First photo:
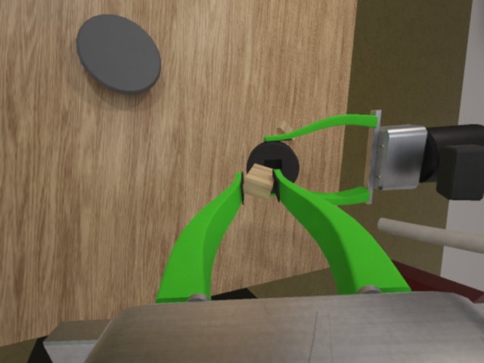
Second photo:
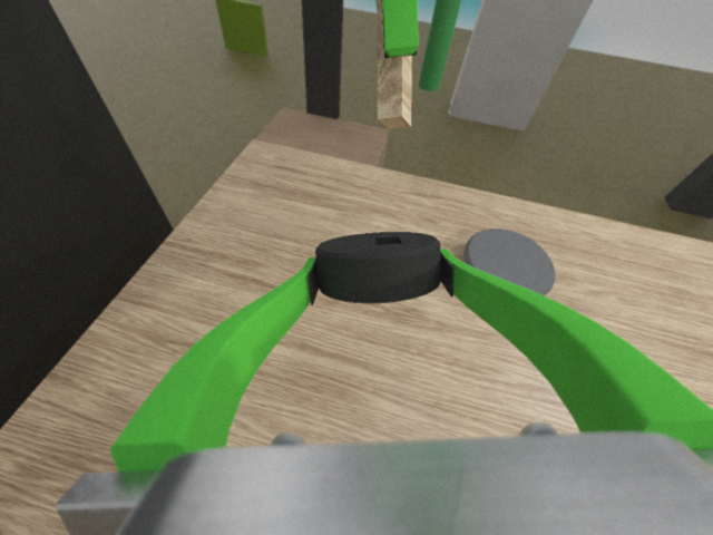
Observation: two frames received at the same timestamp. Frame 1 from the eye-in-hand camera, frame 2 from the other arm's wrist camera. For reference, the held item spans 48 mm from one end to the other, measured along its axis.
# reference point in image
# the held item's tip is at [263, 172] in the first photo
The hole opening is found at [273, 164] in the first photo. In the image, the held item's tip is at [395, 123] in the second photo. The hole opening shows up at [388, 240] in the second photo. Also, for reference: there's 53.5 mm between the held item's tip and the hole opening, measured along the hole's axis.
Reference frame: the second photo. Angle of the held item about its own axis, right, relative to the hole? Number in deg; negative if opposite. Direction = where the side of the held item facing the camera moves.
-19.8
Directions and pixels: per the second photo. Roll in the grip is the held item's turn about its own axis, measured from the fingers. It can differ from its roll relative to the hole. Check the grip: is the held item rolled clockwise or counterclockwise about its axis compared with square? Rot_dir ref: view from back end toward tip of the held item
Clockwise
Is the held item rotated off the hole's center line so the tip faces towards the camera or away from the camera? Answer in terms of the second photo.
Towards
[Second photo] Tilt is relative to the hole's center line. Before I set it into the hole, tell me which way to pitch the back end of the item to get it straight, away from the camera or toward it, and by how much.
Toward the camera by 4.4°
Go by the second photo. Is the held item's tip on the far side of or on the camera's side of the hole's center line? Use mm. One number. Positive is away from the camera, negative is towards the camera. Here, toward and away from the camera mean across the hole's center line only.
10.3
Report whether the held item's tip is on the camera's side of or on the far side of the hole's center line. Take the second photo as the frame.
Far side
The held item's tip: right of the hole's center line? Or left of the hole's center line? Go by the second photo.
Right
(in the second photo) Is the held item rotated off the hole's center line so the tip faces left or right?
Left
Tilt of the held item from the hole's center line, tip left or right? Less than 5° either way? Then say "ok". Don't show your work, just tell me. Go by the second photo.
ok
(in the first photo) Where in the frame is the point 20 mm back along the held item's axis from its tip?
[260, 178]
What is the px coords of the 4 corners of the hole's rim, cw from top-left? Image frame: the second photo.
[375, 237], [398, 236], [402, 243], [376, 245]
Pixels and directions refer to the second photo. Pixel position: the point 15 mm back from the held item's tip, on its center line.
[395, 88]
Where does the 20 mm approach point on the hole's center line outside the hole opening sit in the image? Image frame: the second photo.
[386, 198]
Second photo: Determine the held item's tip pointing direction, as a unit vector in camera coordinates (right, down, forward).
[0.02, 0.98, 0.18]
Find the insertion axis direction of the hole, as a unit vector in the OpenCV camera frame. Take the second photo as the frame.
[0.07, 0.97, 0.25]
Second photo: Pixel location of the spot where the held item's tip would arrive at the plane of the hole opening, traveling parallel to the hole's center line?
[399, 236]
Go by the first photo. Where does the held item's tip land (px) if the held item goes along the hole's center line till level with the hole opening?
[263, 159]
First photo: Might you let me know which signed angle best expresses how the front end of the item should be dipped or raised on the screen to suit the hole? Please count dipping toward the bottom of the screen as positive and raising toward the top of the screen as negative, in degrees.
-2.4°
